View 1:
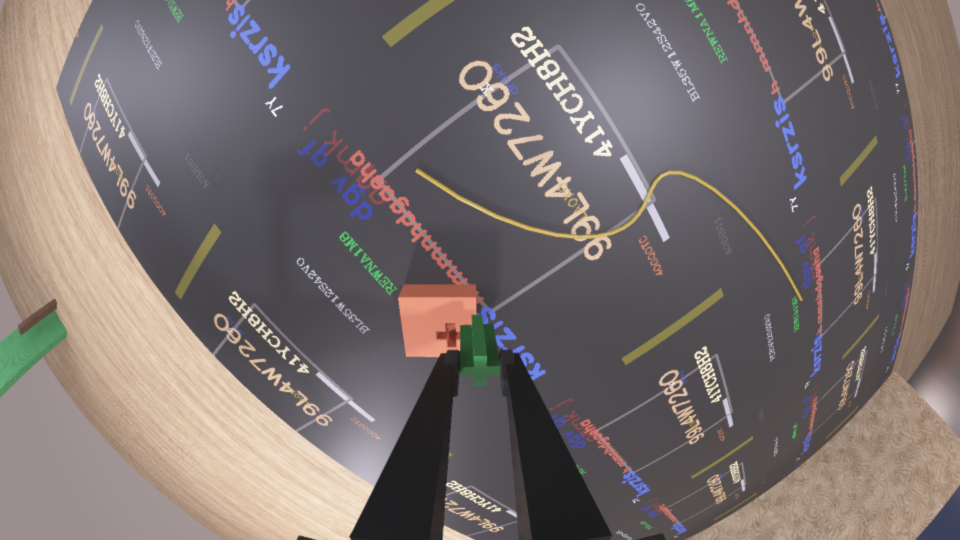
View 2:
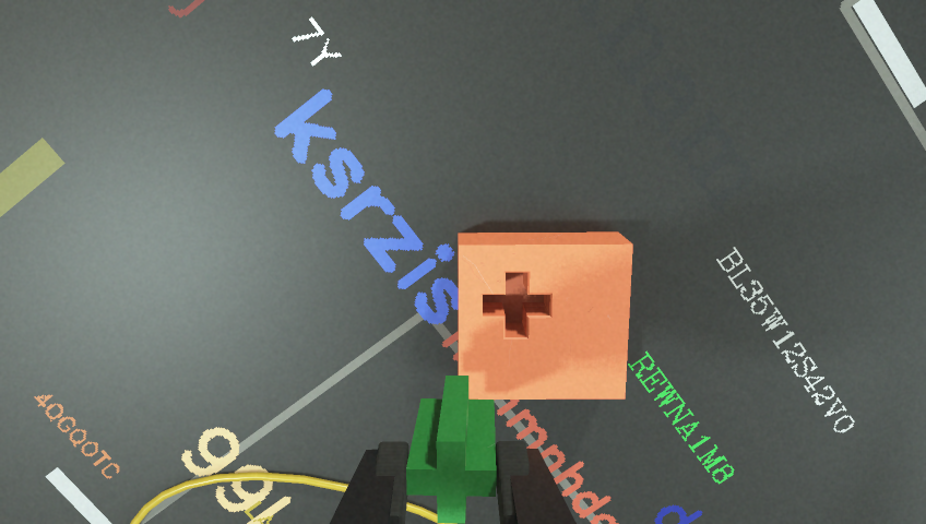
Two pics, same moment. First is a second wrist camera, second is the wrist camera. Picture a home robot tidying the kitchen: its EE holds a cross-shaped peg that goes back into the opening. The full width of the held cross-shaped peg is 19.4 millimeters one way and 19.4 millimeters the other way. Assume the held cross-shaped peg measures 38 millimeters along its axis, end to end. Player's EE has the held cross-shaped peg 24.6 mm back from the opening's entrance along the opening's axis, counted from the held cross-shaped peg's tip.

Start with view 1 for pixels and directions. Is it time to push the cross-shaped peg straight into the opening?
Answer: Not yet. Tilt the cross-shaped peg's tail end 2.6 degrees to the left, pivoting on its leading end. Move the cross-shaped peg 15.6 mm to the left and 23.0 mm further from the camera. Then guide it straight in.
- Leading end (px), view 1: (476,328)
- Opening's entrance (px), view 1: (451,335)
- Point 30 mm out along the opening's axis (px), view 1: (448,363)
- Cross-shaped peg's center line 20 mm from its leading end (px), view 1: (478,349)
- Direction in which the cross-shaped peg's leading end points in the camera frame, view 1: [-0.05, -0.39, 0.92]
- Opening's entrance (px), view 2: (516,305)
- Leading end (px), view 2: (457,409)
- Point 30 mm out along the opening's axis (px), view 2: (526,338)
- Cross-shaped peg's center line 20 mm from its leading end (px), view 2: (454,444)
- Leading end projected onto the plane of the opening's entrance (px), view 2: (456,375)
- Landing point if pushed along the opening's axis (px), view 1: (477,308)
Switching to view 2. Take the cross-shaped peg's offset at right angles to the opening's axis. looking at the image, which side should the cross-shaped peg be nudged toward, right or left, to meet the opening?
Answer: right
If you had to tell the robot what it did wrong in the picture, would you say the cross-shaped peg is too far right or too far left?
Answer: I'd say it's too far left.
